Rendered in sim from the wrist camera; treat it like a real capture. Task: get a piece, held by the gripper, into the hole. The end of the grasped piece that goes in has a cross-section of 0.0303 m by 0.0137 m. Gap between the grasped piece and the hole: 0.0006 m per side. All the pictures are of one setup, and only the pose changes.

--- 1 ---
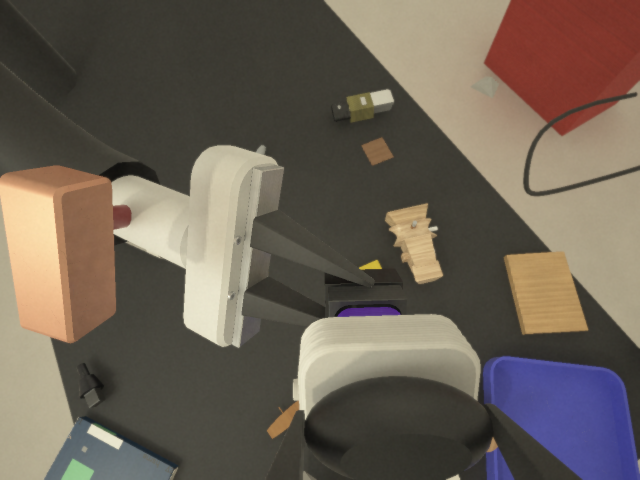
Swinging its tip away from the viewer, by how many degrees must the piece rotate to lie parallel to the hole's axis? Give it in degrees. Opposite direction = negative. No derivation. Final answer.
0
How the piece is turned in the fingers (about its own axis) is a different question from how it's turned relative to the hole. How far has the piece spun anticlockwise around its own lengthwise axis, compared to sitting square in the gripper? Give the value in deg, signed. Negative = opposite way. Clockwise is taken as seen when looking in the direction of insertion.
0
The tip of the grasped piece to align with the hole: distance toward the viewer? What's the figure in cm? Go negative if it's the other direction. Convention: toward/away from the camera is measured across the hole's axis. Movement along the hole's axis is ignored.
0.00
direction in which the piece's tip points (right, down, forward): [-0.02, -0.27, 0.96]

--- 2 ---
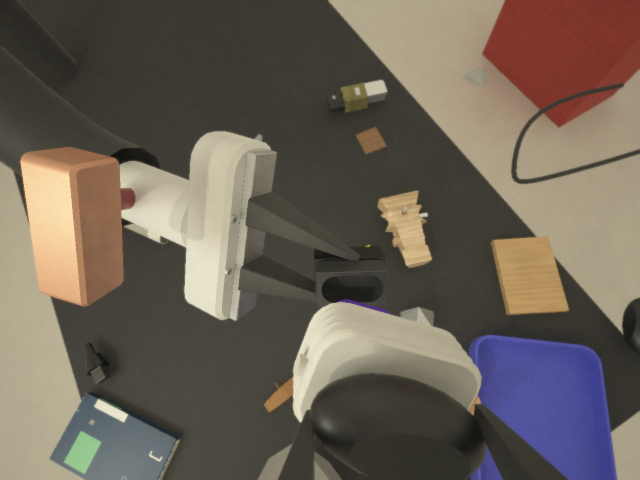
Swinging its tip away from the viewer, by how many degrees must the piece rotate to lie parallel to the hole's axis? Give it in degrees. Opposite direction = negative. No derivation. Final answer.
1
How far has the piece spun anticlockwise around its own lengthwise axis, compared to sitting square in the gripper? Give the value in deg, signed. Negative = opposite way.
-21
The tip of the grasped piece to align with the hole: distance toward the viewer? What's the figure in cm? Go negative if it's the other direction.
0.47
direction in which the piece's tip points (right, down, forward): [-0.08, -0.30, 0.95]

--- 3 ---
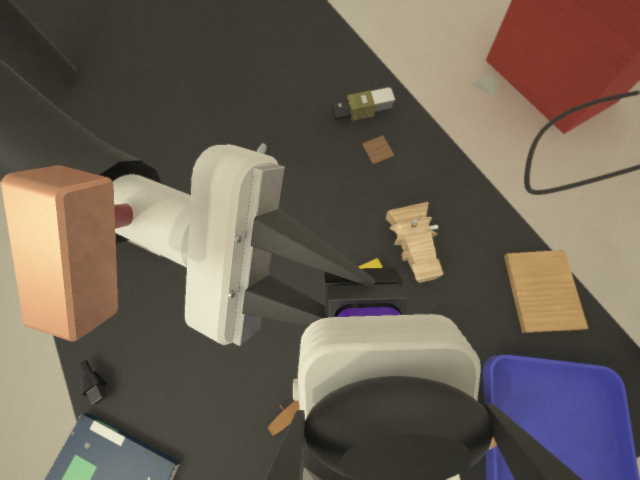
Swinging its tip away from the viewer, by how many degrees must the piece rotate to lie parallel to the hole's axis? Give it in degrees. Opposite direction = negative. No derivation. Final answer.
0
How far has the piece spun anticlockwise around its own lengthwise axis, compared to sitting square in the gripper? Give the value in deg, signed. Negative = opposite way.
0
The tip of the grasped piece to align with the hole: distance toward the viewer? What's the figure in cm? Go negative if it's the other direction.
0.00
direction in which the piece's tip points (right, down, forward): [-0.02, -0.27, 0.96]

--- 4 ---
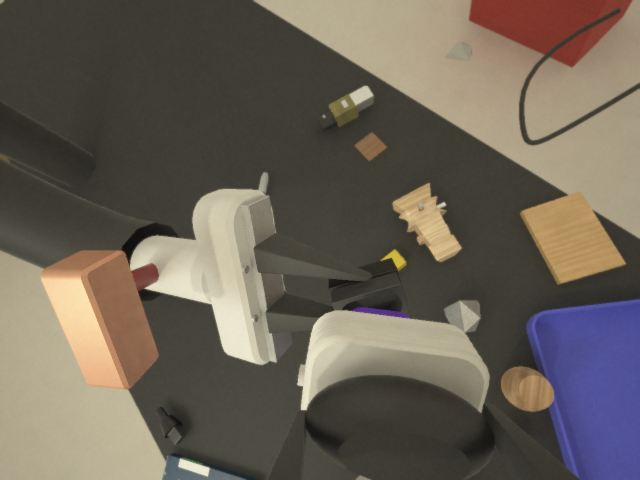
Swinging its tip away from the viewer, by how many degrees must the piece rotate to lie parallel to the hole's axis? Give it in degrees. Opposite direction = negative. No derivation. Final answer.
-1
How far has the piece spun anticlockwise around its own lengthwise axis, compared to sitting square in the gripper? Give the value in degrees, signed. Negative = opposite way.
-8
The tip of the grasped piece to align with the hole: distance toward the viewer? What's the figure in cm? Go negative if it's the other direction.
-0.18
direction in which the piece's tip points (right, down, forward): [0.06, -0.25, 0.97]

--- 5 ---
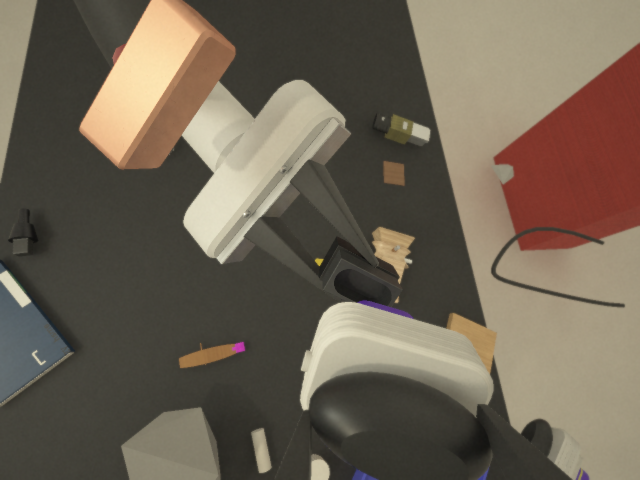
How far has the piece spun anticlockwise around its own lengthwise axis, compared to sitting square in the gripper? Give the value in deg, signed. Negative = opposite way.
-17
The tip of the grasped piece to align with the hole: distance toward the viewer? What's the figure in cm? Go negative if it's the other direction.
0.69
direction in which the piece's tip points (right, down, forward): [0.07, -0.29, 0.95]

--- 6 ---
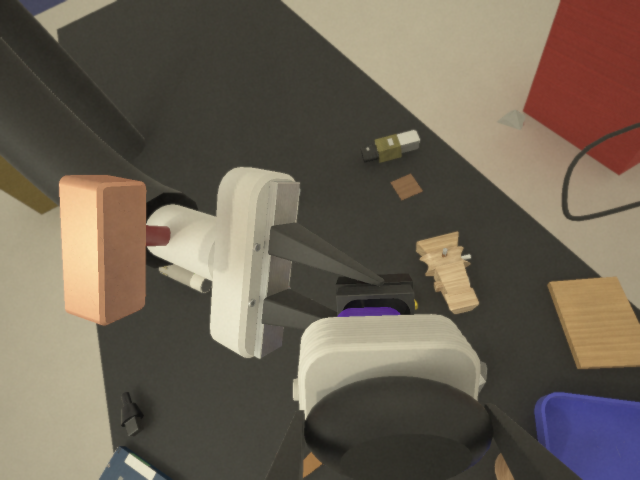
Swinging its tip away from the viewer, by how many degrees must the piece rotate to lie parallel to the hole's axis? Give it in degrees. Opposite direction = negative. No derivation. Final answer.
10
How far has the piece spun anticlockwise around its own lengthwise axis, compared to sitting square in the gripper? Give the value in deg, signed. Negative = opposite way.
0
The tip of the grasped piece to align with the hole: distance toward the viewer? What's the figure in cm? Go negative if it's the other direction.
0.17
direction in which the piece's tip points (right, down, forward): [-0.02, -0.27, 0.96]

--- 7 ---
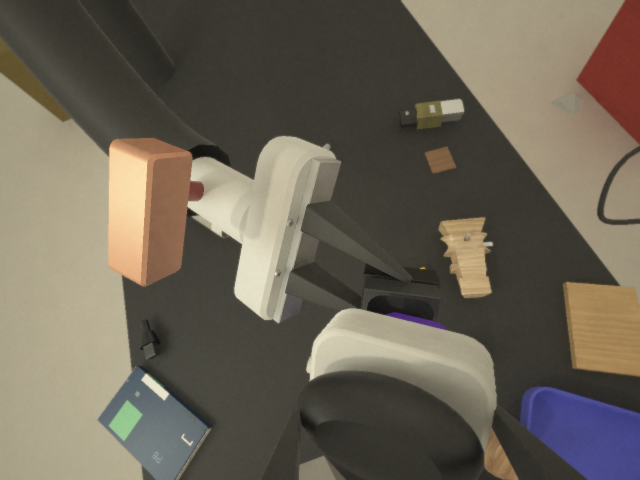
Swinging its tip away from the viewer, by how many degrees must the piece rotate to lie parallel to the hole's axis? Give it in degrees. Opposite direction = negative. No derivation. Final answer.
-3
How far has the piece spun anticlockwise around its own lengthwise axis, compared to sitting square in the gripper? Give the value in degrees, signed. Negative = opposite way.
-6
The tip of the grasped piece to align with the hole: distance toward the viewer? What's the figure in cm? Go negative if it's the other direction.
0.36
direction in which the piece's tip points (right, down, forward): [0.38, -0.21, 0.90]

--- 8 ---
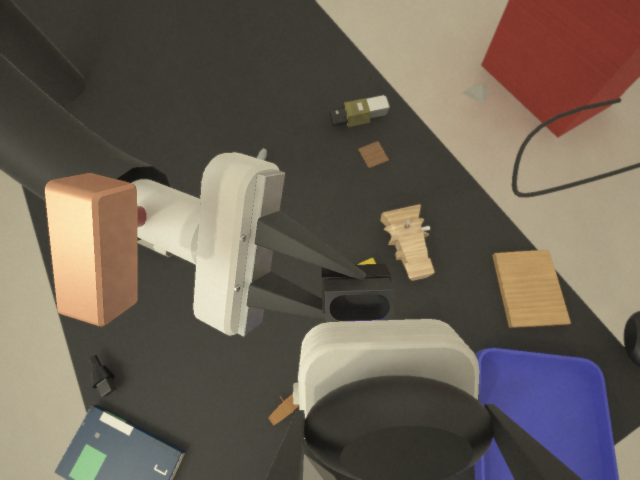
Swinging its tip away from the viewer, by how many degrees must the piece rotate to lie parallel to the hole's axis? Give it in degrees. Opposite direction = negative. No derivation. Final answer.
-6
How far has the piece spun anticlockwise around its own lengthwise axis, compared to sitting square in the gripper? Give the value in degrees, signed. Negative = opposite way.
0
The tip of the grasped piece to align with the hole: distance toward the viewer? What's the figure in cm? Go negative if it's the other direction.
0.21
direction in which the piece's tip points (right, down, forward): [-0.01, -0.16, 0.99]
